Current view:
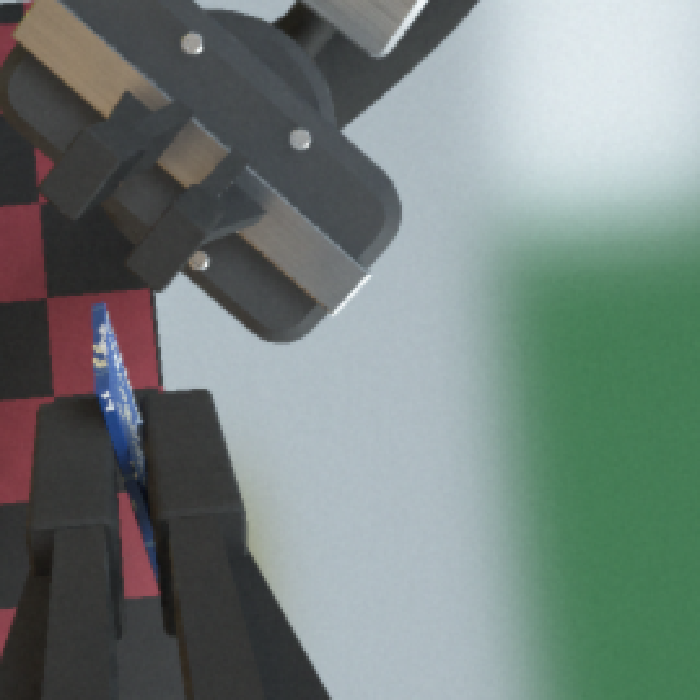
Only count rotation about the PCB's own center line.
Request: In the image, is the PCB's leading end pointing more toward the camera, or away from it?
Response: Away
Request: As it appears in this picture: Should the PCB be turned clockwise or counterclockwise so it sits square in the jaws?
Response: Clockwise
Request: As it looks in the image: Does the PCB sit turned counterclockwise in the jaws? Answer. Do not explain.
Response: Yes
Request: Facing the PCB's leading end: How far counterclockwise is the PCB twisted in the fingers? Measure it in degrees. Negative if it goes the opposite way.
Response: -11
